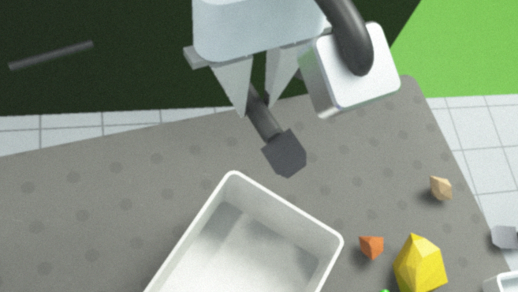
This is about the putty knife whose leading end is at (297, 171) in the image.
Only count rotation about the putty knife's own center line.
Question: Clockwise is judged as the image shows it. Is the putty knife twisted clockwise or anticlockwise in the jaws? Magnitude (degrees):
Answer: anticlockwise, 30°
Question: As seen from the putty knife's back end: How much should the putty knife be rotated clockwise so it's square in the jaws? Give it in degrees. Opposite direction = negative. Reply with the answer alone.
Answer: -30
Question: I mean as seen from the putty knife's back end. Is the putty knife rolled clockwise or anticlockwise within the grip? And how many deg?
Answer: clockwise, 30°
